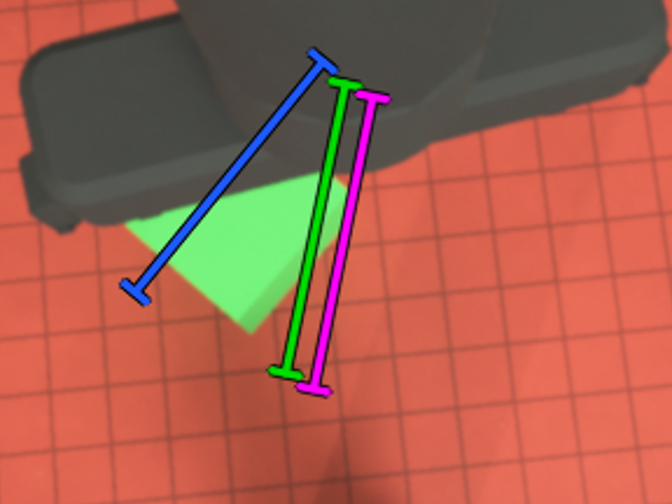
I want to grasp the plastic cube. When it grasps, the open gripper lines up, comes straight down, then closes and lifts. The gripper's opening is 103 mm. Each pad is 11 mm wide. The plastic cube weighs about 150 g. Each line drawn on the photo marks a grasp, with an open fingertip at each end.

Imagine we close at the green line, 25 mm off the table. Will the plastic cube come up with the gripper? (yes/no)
no
